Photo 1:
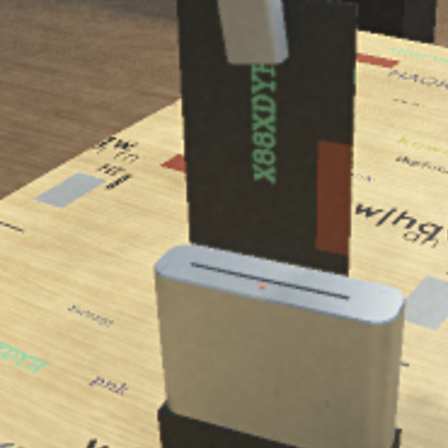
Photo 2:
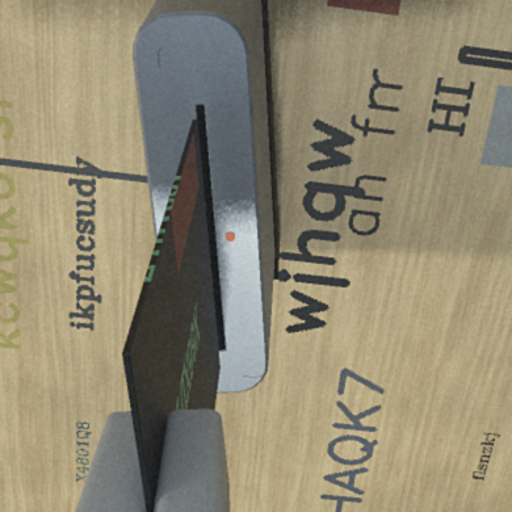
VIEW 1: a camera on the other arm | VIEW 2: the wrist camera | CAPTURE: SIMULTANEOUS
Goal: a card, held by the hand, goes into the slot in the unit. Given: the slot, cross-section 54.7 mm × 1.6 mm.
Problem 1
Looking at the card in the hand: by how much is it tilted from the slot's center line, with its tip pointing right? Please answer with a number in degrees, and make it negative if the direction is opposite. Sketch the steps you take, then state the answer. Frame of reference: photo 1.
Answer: Tip at (267, 259)
50 mm back along its center line: (264, 112)
If it were straight, that would be at (265, 112)
The difference has a component of 0.2 px left
At about 3.47 px/mm, that's 0.2 / 3.47 = 0.1 mm
Its rear end leans asin(0.1 / 50) = 0° that way
=> 0
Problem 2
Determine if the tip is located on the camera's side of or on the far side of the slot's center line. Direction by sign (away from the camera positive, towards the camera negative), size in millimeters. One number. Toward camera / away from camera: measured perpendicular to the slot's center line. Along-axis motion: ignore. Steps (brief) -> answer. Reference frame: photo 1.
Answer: Photo 1: tip at (267, 259), slot at (267, 280)
Photo 2: tip at (207, 252), slot at (211, 236)
Let g be the gap along the axis, d the offset away from photo 1's camera, and s the offset to the right in photo 1
s ≈ 0.1 mm
In photo 1 it looks 6.6 mm out along the axis: 0.84 g + 0.54 d = 6.6
In photo 2 it looks -0.3 mm across the axis (right is positive): -0.79 d - 0.62 s = -0.3
Solving: g = 7.7 mm, d = 0.3 mm
=> 0.3
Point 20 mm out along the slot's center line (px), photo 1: (266, 225)
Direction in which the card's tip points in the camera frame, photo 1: [-0.01, 0.86, 0.52]
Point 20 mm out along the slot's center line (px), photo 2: (203, 279)
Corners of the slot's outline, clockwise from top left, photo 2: (196, 109), (204, 108), (225, 347), (218, 347)
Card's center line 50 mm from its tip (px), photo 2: (182, 385)
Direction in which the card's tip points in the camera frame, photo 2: [-0.01, -0.54, 0.84]
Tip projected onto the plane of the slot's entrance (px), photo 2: (210, 236)
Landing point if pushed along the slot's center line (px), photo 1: (267, 279)
